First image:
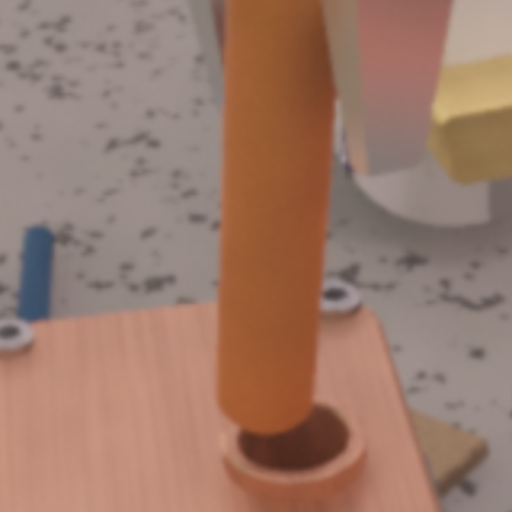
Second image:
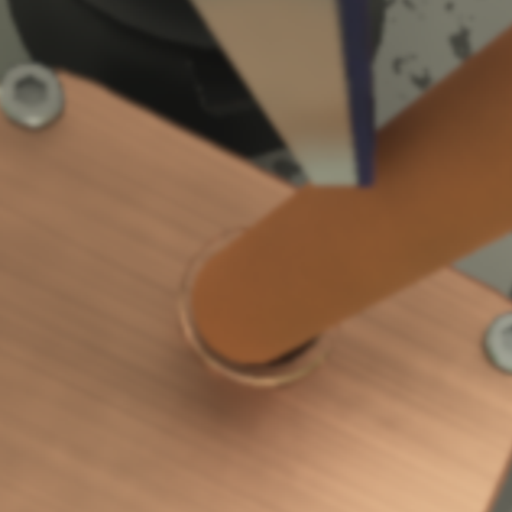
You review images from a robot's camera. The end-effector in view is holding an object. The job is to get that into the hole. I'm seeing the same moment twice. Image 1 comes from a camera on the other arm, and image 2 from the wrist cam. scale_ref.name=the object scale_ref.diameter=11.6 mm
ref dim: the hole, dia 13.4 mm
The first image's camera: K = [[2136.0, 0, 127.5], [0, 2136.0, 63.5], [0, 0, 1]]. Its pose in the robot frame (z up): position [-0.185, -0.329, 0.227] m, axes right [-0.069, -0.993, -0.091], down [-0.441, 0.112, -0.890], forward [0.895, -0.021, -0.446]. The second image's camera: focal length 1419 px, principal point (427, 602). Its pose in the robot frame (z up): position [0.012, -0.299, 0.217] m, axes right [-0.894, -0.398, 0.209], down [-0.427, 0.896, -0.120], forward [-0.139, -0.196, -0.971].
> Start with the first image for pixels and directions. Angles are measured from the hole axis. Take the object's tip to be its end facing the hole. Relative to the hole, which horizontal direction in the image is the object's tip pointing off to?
Left
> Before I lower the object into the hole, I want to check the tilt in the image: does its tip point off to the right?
No
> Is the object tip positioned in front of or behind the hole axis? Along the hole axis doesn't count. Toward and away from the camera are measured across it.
behind
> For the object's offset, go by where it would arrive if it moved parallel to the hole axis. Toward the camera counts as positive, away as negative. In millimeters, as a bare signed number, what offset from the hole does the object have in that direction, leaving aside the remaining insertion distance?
-0.8
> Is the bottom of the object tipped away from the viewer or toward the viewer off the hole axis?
away
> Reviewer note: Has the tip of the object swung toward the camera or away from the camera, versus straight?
The tip has swung 16° away from the camera.
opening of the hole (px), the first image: (293, 434)
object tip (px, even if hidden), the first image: (264, 398)
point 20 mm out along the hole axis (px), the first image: (283, 292)
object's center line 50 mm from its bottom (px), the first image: (280, 88)
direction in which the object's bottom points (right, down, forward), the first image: [0.01, 0.74, 0.68]
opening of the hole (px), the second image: (261, 303)
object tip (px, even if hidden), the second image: (244, 307)
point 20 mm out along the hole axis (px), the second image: (283, 231)
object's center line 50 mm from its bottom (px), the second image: (502, 141)
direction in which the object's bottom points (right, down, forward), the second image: [-0.47, 0.05, 0.88]
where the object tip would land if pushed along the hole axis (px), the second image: (240, 323)
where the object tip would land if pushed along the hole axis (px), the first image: (267, 432)
